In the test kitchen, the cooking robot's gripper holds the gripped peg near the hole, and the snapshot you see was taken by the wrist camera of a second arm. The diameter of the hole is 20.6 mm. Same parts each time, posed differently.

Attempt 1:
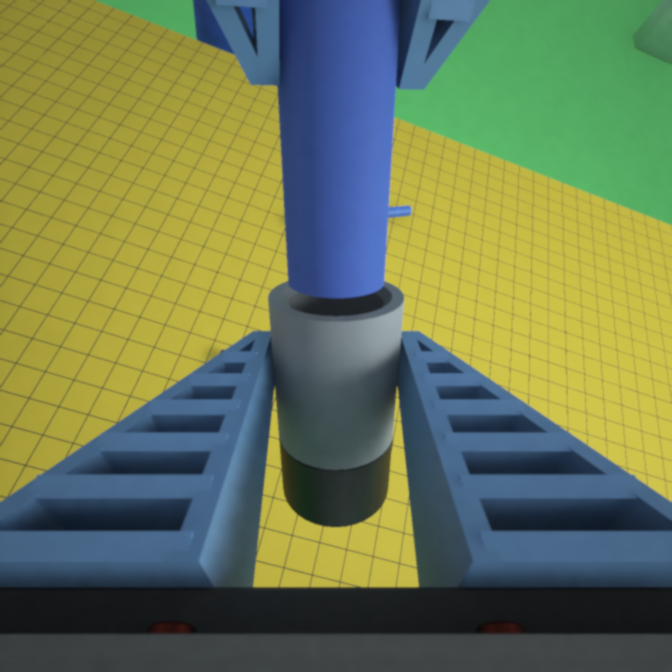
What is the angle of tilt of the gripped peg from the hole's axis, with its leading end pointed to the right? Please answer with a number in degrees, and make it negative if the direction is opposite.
0

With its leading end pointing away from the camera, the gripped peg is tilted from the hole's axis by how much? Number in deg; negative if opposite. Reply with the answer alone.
0

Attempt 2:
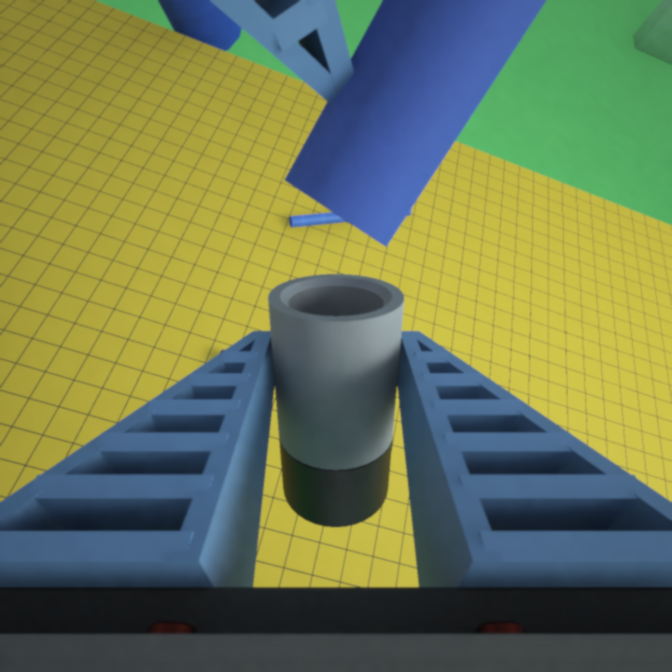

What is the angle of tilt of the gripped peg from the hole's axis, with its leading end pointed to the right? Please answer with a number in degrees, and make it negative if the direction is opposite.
-32

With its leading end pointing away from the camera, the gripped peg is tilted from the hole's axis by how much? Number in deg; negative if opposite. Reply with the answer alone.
-9

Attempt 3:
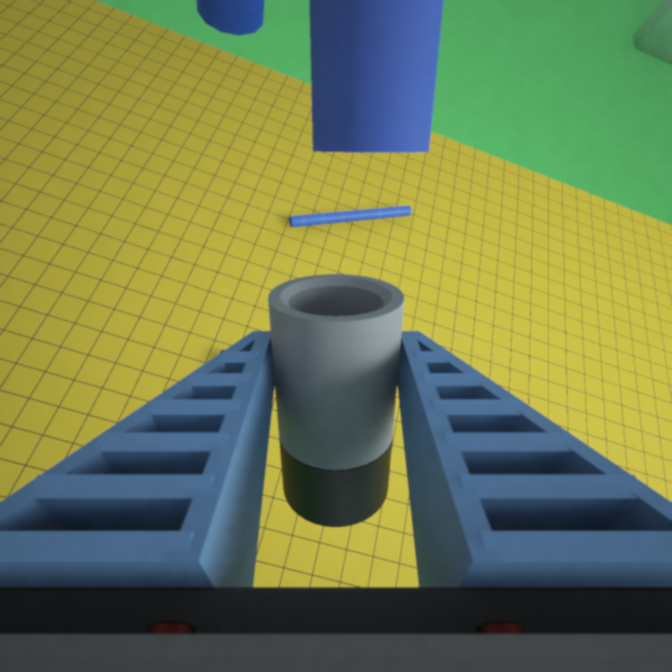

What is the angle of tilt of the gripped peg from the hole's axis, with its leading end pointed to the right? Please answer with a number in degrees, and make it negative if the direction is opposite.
0

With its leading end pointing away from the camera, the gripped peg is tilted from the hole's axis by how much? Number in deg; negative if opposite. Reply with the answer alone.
0

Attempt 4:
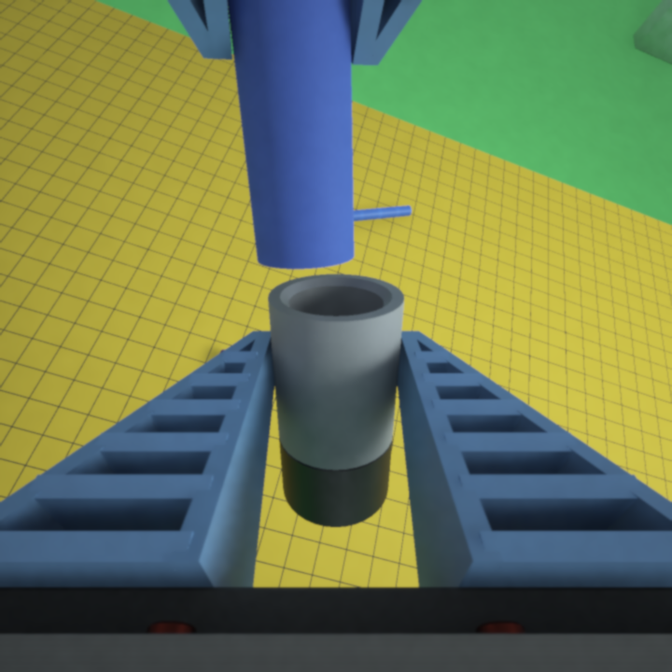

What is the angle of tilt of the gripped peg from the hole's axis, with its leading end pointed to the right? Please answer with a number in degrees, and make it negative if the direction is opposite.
2

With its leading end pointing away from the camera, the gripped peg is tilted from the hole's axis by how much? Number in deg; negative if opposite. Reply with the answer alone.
-2

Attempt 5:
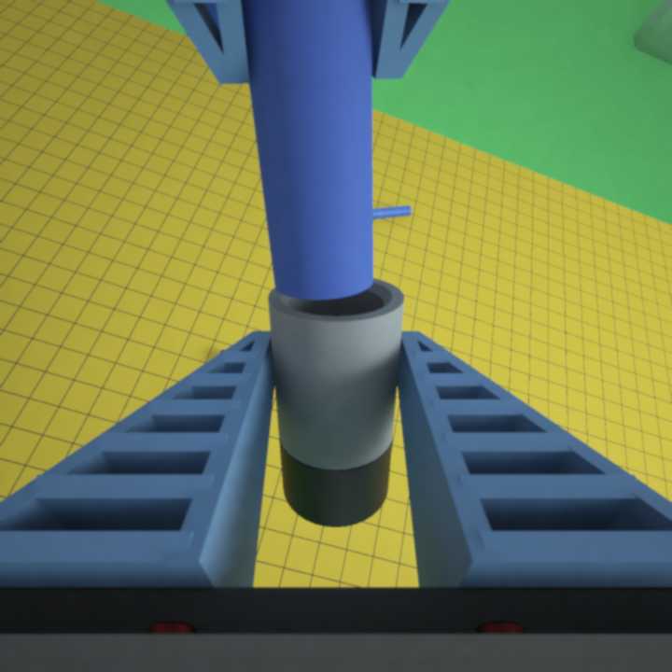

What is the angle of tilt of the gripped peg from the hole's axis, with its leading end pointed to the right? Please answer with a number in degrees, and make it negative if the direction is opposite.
3

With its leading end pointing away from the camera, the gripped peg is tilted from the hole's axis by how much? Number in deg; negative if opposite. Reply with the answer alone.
1

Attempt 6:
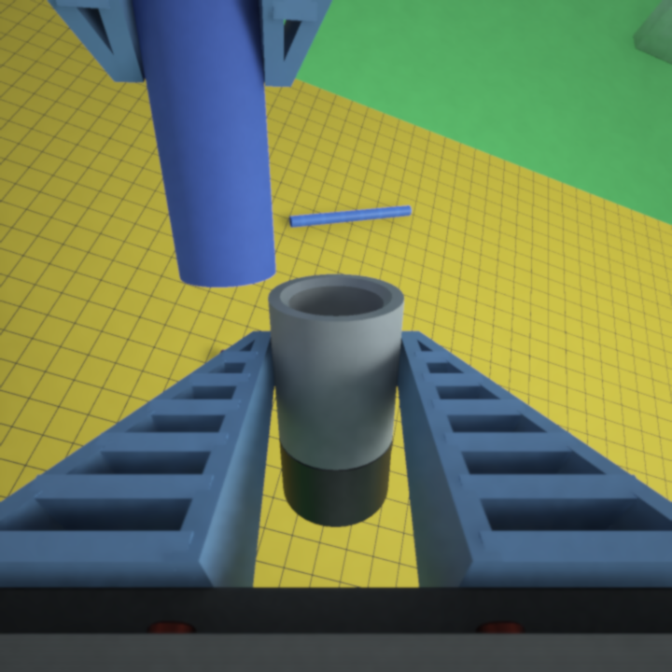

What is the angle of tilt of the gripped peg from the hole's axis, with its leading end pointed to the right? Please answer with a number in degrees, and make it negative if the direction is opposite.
0

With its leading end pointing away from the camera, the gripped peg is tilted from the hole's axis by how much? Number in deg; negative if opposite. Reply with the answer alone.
-1

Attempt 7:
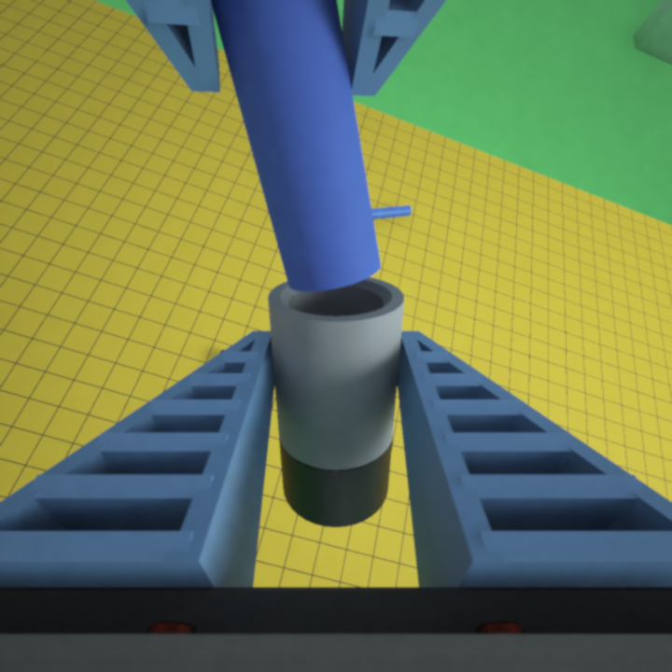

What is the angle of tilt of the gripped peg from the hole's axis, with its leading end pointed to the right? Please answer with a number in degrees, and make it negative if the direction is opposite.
12

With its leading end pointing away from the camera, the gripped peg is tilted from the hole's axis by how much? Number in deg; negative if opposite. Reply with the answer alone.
-1

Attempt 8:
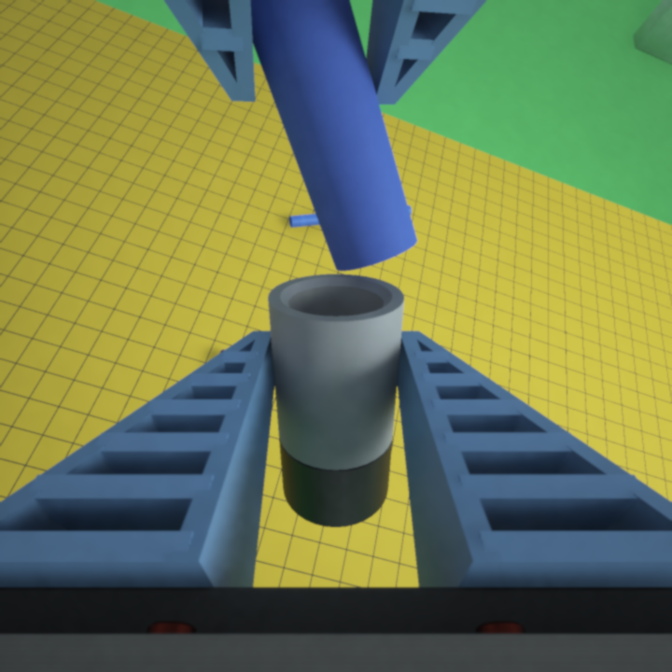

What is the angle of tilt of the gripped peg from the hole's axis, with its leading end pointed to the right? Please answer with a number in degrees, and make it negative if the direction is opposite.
20

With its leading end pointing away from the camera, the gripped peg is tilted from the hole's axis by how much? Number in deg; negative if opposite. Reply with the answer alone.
-3
